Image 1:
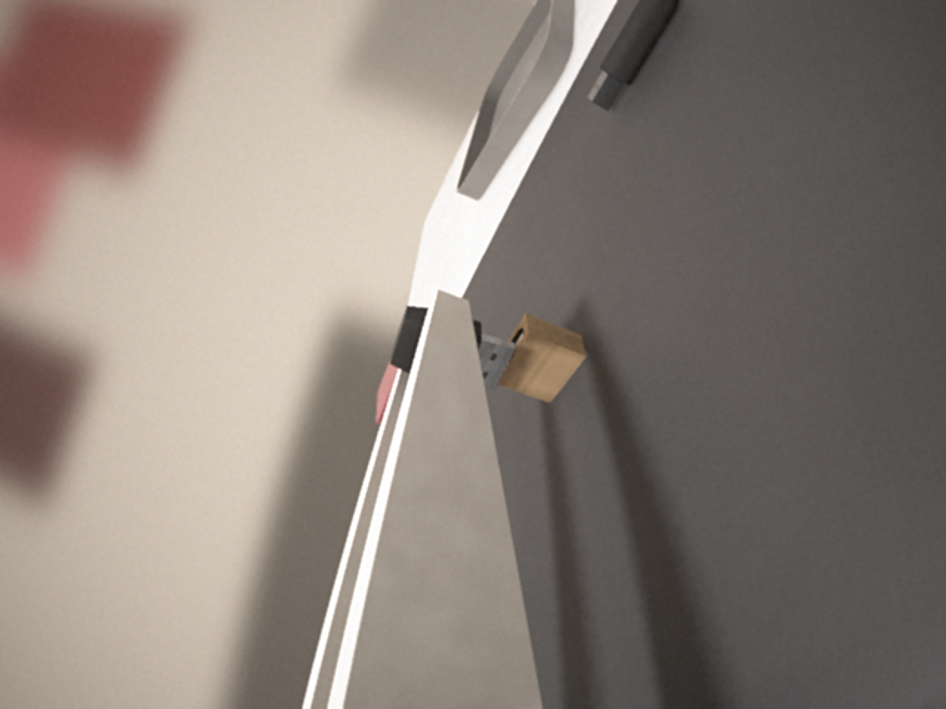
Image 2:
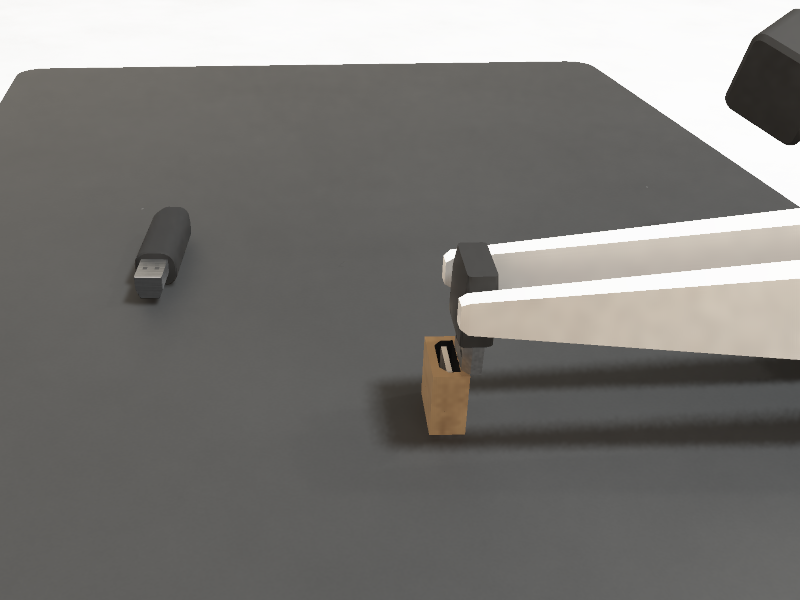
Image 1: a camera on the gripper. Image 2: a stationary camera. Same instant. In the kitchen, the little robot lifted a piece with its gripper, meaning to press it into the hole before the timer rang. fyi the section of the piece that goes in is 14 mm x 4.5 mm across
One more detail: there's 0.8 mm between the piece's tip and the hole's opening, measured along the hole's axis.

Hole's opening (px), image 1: (510, 348)
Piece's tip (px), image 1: (504, 364)
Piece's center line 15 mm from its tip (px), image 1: (448, 349)
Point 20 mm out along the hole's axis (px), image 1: (439, 322)
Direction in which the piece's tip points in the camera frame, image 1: [0.94, 0.26, 0.21]
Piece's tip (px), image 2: (466, 357)
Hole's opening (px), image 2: (446, 355)
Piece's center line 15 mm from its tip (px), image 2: (472, 306)
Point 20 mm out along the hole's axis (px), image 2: (452, 283)
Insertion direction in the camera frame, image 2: [-0.04, 0.87, 0.48]
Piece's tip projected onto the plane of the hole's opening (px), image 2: (466, 360)
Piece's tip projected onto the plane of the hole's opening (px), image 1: (507, 365)

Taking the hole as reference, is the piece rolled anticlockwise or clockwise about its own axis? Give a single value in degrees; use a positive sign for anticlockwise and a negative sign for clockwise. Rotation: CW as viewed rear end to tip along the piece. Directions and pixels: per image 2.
2

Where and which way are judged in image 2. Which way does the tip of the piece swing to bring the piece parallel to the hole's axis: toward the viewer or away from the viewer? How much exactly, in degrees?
5° toward

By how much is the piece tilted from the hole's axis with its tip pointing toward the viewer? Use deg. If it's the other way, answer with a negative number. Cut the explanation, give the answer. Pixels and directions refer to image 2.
-5

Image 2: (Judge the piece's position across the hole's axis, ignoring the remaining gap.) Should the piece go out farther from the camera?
Yes

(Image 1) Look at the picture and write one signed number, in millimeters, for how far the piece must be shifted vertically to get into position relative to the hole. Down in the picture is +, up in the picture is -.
-4 mm

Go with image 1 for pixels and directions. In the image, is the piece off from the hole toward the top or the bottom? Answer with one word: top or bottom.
bottom

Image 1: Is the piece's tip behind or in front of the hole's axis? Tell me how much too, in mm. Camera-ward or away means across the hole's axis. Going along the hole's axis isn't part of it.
2 mm in front

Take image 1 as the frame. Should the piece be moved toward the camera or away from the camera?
away from the camera
